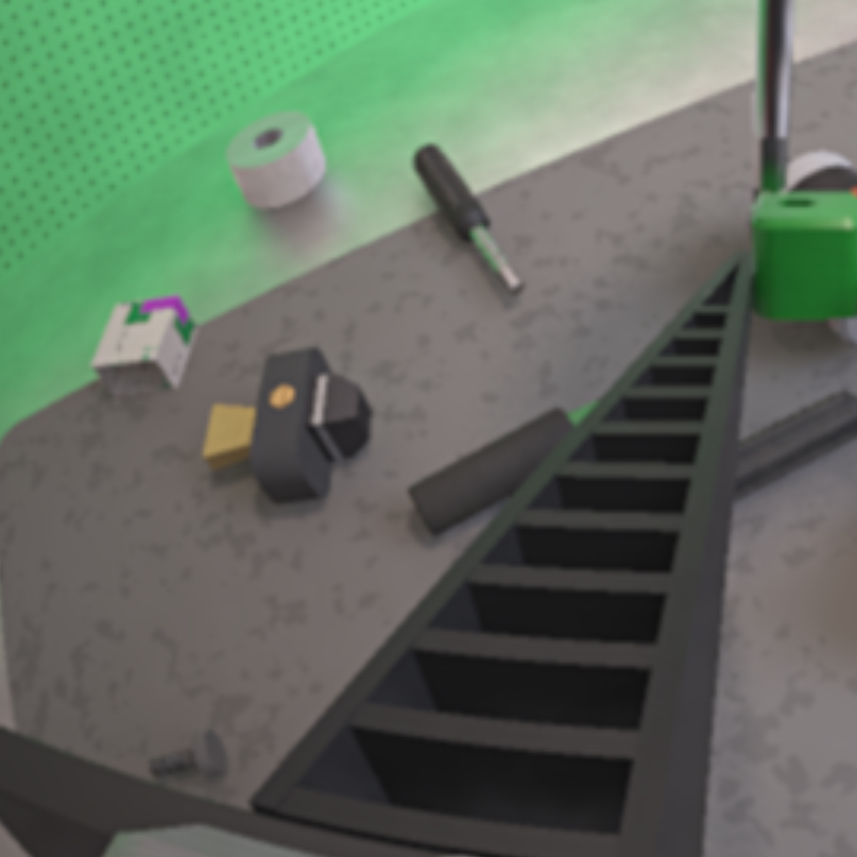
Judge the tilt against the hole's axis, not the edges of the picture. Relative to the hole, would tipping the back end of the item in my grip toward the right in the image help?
No
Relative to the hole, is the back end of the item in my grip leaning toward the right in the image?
Yes
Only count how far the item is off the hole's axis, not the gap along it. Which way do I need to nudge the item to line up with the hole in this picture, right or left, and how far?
Right, 4.5 mm
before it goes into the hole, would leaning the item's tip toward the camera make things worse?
no
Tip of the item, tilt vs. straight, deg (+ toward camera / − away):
-12°
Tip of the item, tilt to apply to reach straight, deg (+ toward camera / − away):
12°
